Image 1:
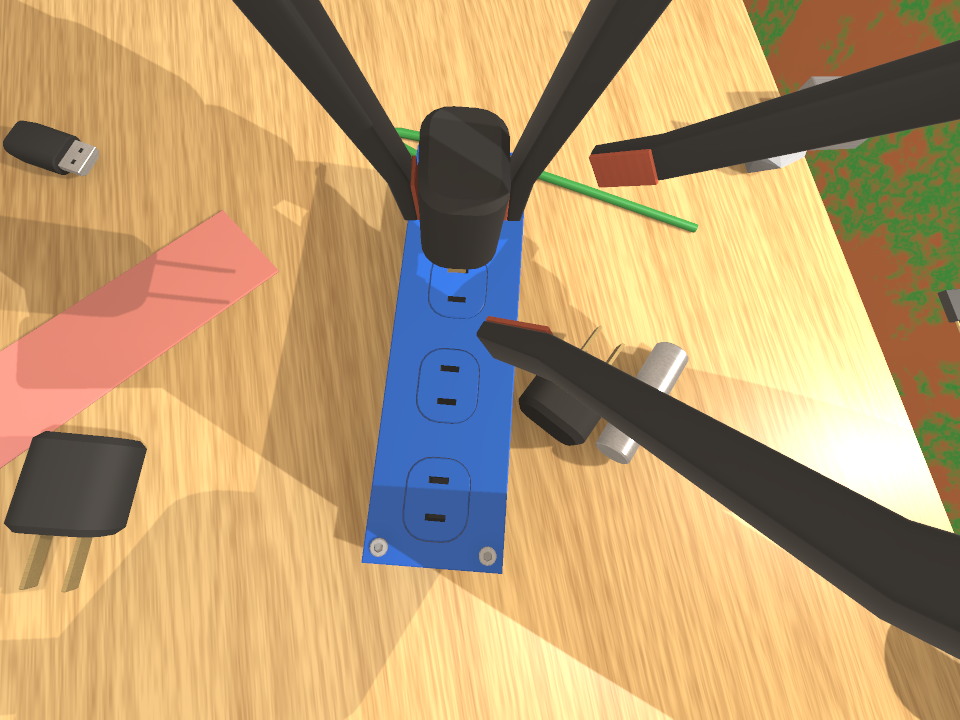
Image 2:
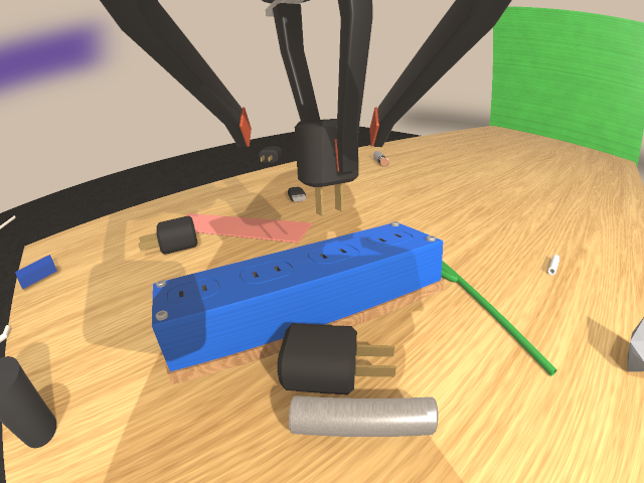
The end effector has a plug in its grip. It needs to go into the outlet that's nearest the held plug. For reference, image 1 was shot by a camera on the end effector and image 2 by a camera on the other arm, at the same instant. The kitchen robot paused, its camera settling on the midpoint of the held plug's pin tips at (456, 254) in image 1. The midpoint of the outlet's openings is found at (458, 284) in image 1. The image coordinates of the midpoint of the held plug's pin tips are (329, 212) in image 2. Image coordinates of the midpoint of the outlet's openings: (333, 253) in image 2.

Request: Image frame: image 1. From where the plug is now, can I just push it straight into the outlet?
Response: Not yet. Swing the plug's rear end 3.5° left, pivoting on its tip. Twist it 4.3° clockwise, as seen from its rear end. Then push it straight in.
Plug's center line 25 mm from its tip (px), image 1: (460, 213)
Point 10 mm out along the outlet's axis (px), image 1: (457, 273)
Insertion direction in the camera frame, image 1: [-0.03, 0.27, 0.96]
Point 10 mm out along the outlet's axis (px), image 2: (332, 237)
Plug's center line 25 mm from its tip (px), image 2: (328, 168)
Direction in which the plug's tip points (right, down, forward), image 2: [0.05, 0.92, 0.40]
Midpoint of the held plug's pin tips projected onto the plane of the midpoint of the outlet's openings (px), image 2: (333, 253)
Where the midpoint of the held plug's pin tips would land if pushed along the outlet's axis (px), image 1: (457, 284)
